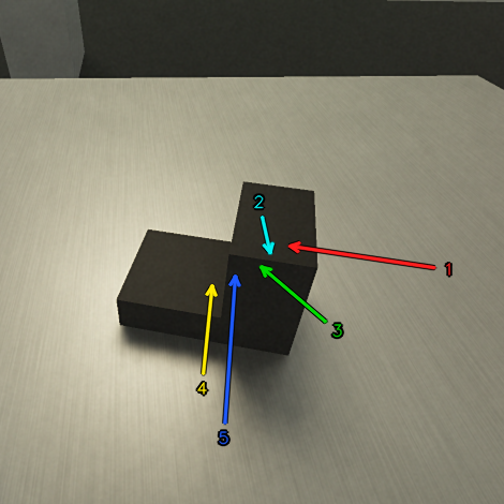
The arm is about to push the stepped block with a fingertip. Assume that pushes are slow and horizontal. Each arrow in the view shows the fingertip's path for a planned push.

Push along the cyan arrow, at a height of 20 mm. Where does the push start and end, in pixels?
From (262, 217) to (270, 252)

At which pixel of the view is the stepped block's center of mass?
(236, 272)

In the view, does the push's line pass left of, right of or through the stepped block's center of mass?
Right of it

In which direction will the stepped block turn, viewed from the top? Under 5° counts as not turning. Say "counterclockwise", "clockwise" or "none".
clockwise
